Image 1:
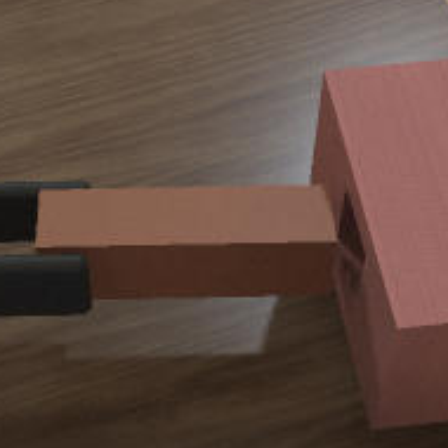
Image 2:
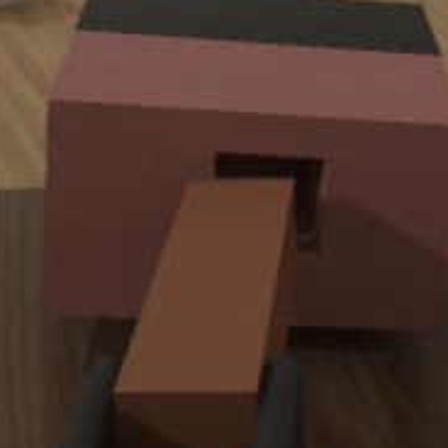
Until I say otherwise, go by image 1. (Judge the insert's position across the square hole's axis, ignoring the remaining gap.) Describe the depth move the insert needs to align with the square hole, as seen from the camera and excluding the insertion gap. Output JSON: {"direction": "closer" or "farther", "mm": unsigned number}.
{"direction": "closer", "mm": 3.8}
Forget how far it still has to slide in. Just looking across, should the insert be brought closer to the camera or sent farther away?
closer
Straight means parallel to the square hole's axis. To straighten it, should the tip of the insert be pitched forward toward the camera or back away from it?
The tip should be pitched back away from the camera.
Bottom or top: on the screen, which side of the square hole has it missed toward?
top
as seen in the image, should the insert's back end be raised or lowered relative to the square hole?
it should be lowered.
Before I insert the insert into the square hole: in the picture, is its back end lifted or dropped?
Lifted
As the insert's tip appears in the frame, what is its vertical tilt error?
Tip tilted down
